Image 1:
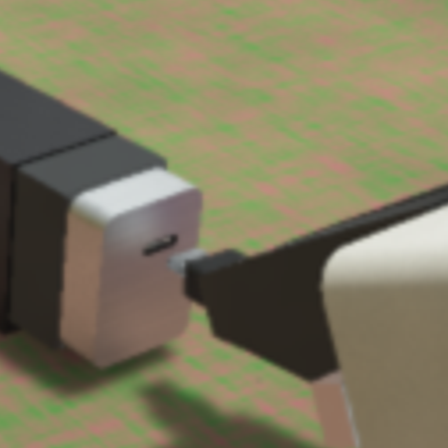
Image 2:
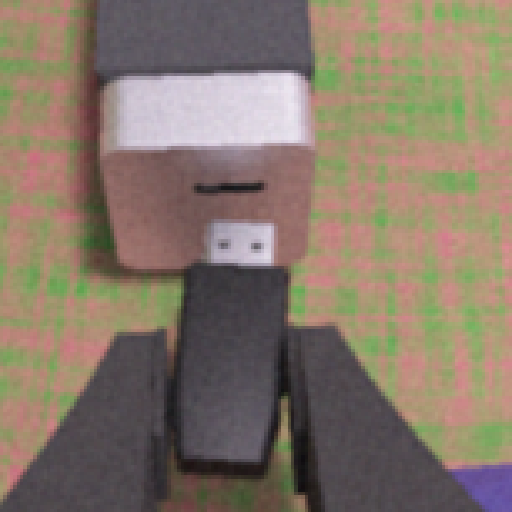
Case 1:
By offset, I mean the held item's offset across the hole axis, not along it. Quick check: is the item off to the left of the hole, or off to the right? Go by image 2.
It's off to the right.
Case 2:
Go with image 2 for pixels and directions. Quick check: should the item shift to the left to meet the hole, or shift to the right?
It should shift to the left.
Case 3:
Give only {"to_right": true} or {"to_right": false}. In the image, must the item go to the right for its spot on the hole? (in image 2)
{"to_right": false}
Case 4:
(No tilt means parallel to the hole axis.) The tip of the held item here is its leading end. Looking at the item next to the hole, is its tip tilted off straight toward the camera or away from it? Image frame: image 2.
Its tip is tilted off away from the camera.
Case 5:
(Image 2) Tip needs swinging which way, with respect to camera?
Toward the camera.
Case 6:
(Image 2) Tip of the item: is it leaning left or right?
Right.
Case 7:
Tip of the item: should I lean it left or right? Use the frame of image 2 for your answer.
Left.
